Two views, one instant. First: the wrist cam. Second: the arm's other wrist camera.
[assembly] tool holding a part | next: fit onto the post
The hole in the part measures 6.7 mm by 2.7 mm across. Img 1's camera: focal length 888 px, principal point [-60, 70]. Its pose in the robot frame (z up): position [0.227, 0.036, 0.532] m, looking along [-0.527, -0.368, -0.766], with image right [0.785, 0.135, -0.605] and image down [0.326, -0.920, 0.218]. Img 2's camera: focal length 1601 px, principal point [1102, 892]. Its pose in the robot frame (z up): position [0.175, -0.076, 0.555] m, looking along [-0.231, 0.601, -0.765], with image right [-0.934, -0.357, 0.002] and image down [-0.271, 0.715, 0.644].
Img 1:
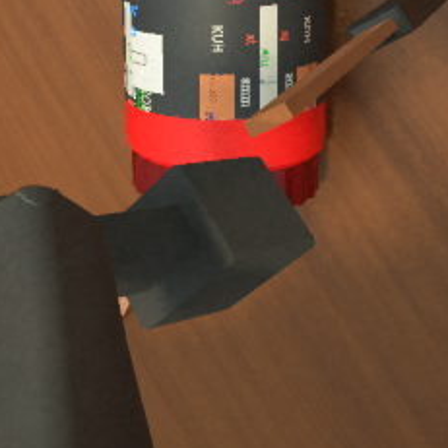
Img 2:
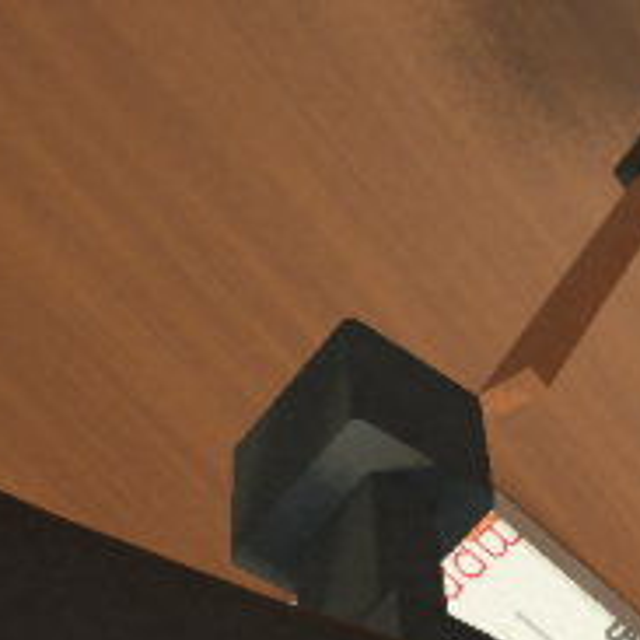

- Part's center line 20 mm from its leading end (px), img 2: [369, 601]
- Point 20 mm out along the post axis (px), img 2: [438, 499]
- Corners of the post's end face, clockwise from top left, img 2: [474, 397], [531, 366], [548, 389], [491, 420]
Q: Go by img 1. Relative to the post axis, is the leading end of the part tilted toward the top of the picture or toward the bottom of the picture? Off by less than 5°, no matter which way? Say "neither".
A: Down
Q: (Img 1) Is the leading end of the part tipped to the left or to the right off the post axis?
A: Right
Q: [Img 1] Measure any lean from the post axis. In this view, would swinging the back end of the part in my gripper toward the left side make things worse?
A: Yes
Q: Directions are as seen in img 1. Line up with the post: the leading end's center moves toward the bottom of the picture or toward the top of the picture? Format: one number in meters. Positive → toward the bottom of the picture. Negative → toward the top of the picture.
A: -0.0058
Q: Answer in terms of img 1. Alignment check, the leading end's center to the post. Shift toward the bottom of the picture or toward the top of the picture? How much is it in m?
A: Up, 0.0058 m
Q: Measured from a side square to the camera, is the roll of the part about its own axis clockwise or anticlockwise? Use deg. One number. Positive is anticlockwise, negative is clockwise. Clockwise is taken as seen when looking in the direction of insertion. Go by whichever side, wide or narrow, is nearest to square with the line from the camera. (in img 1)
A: 22.2
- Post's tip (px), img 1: [267, 120]
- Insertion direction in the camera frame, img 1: [0.61, -0.22, 0.77]
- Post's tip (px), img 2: [511, 393]
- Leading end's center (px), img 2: [358, 425]
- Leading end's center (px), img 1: [242, 233]
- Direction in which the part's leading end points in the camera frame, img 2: [-0.31, -0.75, 0.58]
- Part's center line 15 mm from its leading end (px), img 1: [142, 252]
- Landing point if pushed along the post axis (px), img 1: [301, 172]
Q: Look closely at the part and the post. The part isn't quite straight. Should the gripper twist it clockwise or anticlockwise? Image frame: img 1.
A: clockwise
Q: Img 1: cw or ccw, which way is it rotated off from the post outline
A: ccw
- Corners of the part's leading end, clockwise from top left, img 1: [175, 225], [259, 152], [320, 243], [225, 311]
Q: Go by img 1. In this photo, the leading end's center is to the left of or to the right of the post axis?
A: Right
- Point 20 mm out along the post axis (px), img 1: [208, 168]
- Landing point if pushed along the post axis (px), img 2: [449, 316]
